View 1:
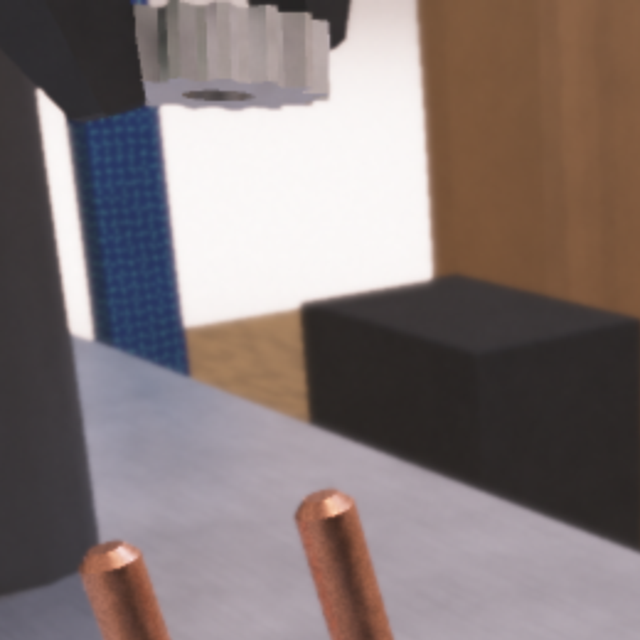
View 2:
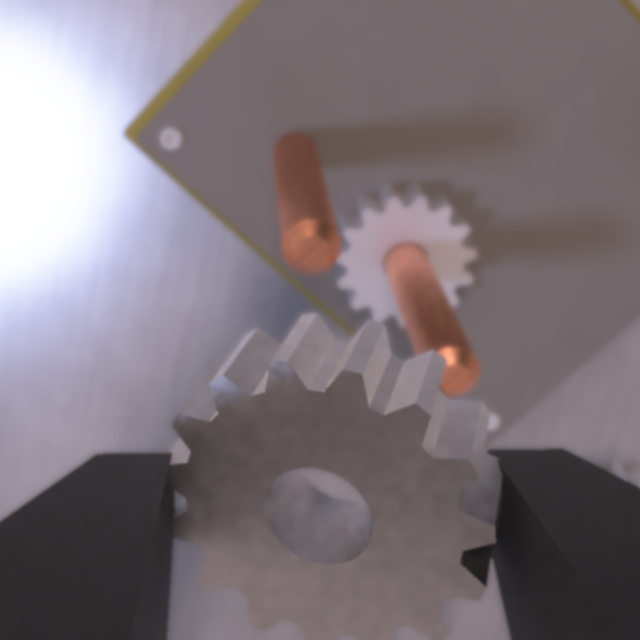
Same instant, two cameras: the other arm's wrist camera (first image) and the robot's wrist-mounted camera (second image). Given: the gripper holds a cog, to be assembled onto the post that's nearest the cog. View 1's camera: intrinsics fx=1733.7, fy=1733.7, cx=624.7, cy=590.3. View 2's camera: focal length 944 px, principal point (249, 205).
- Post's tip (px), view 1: (320, 495)
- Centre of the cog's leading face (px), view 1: (218, 95)
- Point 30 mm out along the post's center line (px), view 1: (263, 299)
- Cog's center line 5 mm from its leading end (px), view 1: (217, 57)
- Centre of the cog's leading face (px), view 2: (343, 456)
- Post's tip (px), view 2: (312, 251)
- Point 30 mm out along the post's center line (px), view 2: (328, 340)
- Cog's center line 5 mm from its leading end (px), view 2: (330, 487)
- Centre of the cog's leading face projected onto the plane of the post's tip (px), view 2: (306, 241)
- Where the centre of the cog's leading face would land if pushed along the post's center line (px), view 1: (333, 494)
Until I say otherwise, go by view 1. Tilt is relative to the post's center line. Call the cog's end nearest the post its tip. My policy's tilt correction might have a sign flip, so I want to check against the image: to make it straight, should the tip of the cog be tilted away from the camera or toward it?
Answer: The tip should be tilted away from the camera.
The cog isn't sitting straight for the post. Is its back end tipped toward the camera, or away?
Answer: Away
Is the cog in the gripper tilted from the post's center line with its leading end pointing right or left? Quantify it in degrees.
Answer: Left, 14 degrees
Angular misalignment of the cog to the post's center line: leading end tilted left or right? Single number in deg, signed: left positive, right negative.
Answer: 14
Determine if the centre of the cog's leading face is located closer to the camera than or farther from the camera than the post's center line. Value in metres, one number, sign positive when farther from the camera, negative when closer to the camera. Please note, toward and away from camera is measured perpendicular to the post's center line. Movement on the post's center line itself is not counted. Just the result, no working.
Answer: -0.0008
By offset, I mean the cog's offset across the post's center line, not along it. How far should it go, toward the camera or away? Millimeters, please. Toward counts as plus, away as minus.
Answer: -0.8 mm
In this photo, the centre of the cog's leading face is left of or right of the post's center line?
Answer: Right
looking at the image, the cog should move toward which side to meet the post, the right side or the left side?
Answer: the left side
